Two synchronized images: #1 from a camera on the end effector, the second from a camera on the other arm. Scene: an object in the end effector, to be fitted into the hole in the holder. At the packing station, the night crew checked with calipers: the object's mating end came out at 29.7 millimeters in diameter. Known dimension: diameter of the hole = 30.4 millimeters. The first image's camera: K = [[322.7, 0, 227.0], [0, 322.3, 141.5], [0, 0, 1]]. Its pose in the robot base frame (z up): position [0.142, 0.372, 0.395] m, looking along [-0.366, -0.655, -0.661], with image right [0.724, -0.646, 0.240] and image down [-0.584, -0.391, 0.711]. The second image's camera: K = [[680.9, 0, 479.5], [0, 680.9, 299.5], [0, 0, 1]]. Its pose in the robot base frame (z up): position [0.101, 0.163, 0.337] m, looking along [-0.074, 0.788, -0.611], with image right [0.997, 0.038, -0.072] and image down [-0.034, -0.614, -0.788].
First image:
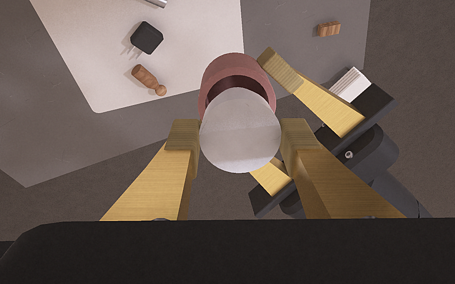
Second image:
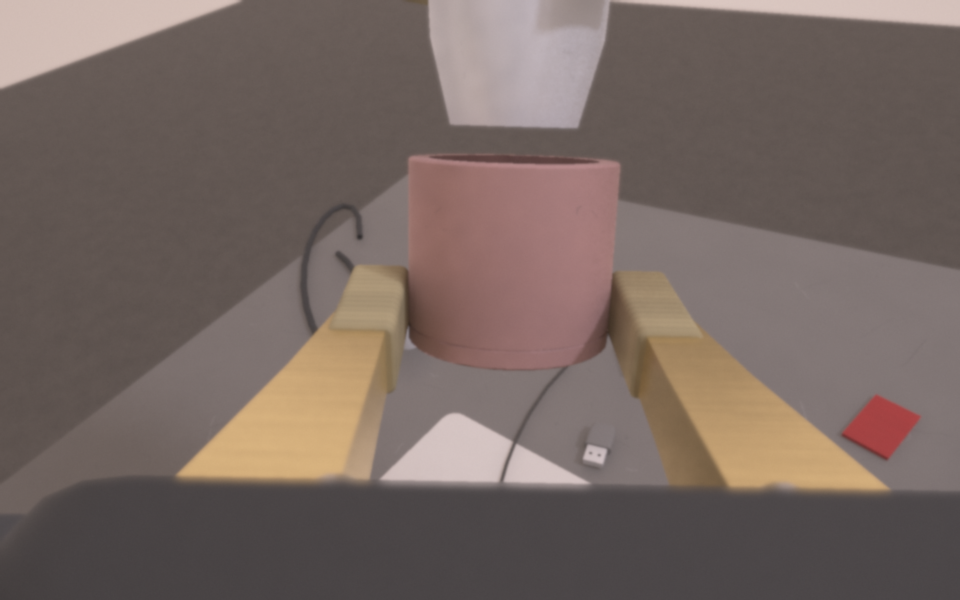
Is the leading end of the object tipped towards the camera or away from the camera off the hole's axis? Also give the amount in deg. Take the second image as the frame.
0°
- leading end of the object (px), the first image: (236, 110)
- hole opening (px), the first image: (237, 106)
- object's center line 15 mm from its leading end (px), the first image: (238, 123)
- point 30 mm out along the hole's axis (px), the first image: (240, 133)
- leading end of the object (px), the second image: (513, 126)
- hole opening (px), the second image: (513, 159)
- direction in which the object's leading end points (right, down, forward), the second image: [-0.03, 0.97, 0.25]
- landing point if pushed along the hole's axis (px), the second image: (512, 158)
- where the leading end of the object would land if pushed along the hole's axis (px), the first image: (236, 106)
